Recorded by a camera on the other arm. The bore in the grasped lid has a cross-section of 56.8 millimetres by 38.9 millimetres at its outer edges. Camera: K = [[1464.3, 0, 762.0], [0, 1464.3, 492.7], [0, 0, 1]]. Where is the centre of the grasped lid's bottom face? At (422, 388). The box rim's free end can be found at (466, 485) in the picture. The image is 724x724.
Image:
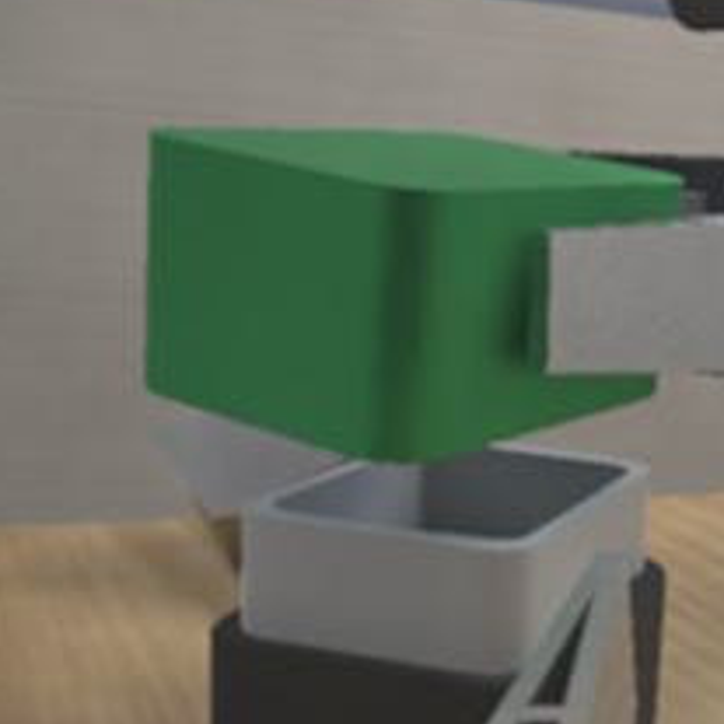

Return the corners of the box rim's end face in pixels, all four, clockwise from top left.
(223, 510), (426, 433), (659, 464), (521, 555)
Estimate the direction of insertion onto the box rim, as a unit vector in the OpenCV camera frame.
[-0.09, 0.97, 0.23]
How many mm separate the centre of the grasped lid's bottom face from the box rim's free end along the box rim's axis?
14 mm
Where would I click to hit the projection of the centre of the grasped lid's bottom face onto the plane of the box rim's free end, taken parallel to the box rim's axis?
(418, 497)
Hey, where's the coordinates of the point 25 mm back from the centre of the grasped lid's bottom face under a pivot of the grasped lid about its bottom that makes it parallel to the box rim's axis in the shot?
(429, 190)
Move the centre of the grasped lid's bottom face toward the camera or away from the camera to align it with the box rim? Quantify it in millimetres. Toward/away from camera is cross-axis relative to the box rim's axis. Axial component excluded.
Away, 8 mm
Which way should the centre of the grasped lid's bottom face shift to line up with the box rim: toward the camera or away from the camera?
Away
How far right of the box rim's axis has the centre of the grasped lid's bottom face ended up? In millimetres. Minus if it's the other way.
-6
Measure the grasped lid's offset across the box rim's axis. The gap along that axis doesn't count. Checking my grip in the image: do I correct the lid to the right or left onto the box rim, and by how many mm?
Right, 6 mm
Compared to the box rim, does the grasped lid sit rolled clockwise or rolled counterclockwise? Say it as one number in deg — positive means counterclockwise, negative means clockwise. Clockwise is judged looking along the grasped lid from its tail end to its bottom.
-14
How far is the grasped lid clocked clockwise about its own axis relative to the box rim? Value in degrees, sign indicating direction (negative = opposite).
+14
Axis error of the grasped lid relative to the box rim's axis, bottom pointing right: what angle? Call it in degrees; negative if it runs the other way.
-2
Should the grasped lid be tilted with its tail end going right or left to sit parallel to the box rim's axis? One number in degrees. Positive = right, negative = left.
-2
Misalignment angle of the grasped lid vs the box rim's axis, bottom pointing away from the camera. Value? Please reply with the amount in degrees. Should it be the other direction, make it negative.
+5
